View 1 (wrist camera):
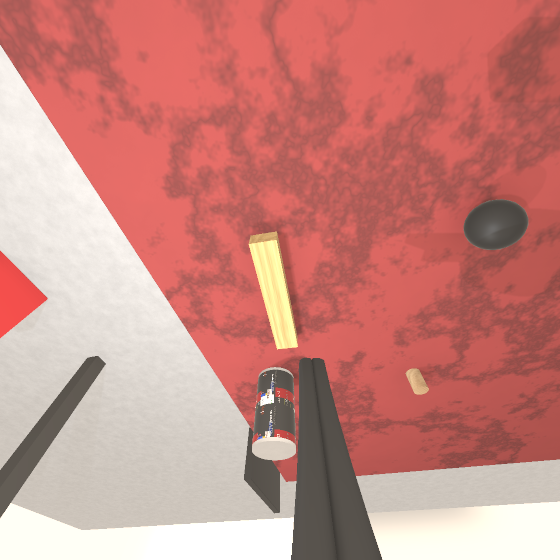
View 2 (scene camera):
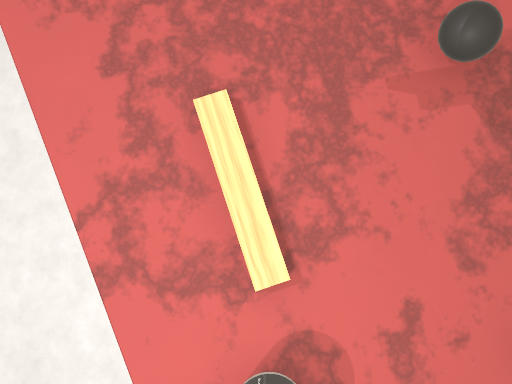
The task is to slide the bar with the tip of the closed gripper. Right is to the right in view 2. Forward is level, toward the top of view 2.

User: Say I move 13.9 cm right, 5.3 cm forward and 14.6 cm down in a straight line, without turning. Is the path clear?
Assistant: Yes.
